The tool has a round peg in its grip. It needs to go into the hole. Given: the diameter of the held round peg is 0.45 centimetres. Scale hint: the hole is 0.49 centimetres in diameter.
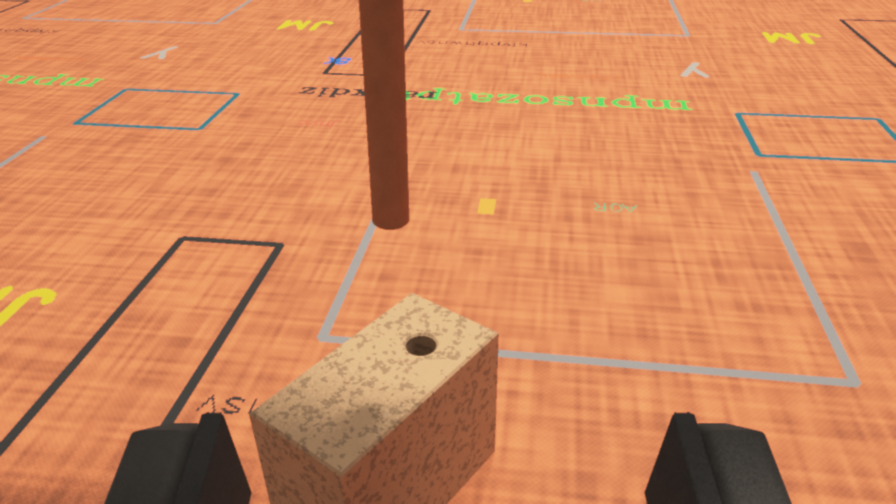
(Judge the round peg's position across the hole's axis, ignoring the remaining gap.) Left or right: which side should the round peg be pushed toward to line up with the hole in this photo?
right
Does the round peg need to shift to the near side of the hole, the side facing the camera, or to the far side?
far
